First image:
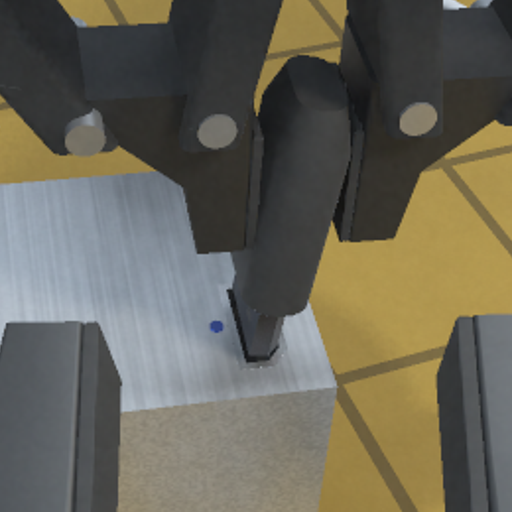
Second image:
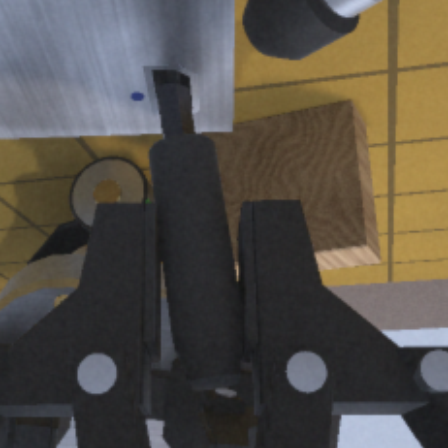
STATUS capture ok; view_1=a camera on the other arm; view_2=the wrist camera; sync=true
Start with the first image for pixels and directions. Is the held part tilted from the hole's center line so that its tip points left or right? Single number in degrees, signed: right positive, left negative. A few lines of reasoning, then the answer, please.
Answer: Tip at [255, 320]
30 mm back along its center line: [298, 153]
If it were straight, that would be at [269, 154]
The difference has a component of 28.5 px right
At about 7.93 px/mm, that's 28.5 / 7.93 = 3.6 mm
Its back end leans asin(3.6 / 30) = 7° that way, so its tip points left
Answer: -7
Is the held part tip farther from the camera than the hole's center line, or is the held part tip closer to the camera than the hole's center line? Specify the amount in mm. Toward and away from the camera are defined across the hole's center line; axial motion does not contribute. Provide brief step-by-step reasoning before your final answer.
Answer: The first image: tip at [255, 320], hole at [253, 323]
The second image: tip at [173, 104], hole at [173, 94]
Let g be the gap along the axis, d the offset away from the first image's camera, and s the offset to the right in the first image
s ≈ 0.2 mm
In the first image it looks 0.4 mm out along the axis: 0.7 g + 0.72 d = 0.4
In the second image it looks 1.5 mm out along the axis: 0.88 g - 0.46 d + 0.1 s = 1.5
Solving: g = 1.3 mm, d = -0.7 mm
Answer: Closer, 0.7 mm
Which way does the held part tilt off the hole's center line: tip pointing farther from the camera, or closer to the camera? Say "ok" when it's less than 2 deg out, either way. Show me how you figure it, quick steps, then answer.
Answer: If it were straight, the held part would be seen about 44° from end-on
It's seen about 47° from end-on
Its back end leans 47 - 44 = 3° farther from the camera, so its tip points closer to the camera
Answer: Closer
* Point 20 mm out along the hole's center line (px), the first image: [262, 218]
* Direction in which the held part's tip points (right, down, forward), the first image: [-0.17, 0.74, 0.65]
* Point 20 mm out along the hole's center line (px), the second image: [174, 221]
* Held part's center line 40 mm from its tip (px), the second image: [214, 376]
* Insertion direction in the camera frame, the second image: [0.00, -0.92, 0.39]
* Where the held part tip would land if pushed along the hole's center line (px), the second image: [173, 96]
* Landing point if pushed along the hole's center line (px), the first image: [254, 327]
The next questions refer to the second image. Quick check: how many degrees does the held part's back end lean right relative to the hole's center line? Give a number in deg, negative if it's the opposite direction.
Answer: 7
